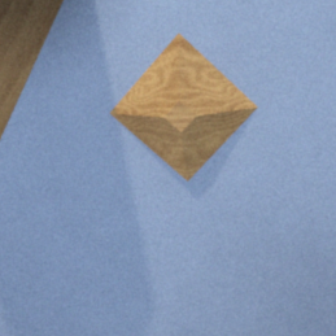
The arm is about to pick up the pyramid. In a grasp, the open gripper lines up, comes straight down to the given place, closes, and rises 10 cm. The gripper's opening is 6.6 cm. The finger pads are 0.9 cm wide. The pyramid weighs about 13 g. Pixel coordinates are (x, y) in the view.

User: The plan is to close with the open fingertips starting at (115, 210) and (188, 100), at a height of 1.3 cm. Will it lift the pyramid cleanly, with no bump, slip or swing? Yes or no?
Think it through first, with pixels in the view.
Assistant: Way in: a finger hits the pyramid at (180, 96).
Answer: No
